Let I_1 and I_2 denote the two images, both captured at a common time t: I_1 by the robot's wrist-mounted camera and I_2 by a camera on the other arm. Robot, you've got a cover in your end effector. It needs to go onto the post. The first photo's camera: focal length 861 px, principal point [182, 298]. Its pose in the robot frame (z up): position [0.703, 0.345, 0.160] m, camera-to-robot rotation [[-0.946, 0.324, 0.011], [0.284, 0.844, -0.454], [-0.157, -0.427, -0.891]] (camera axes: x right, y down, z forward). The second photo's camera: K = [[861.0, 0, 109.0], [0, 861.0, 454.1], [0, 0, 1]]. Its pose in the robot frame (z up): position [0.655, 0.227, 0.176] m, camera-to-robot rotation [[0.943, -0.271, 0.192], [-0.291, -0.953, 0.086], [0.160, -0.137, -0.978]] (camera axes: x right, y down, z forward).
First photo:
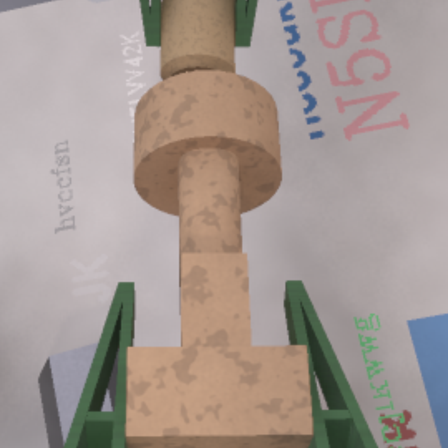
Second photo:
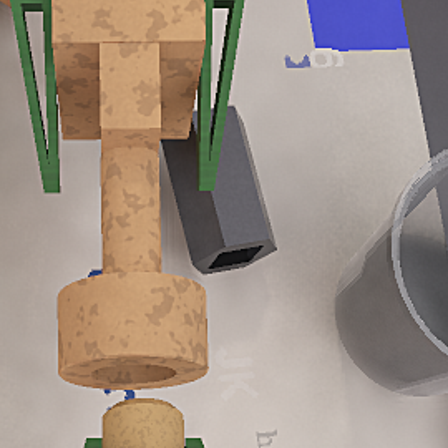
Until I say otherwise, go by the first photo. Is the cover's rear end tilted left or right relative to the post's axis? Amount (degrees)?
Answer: 1.3° right
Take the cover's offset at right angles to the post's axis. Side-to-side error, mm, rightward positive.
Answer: 1.5 mm
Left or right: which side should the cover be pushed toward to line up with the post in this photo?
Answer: left
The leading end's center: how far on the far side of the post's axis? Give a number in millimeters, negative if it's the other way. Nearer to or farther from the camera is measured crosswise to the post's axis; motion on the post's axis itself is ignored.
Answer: 0.6
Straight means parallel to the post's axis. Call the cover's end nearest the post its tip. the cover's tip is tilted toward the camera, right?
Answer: no
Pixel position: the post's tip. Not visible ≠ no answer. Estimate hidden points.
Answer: [197, 81]
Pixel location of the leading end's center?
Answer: [205, 116]
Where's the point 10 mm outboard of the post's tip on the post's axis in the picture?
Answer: [197, 133]
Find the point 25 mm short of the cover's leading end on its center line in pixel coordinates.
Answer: [209, 241]
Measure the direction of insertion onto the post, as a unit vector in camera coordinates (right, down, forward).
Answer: [0.01, -0.96, 0.26]
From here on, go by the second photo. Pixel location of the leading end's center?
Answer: [133, 374]
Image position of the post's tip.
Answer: [142, 409]
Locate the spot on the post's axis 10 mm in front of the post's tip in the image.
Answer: [142, 353]
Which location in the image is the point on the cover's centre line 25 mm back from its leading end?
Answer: [130, 230]
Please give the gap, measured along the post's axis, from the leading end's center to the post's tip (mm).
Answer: 6.5
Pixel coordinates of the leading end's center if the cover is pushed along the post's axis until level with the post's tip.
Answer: [133, 410]
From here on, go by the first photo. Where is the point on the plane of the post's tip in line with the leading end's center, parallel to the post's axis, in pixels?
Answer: [205, 83]
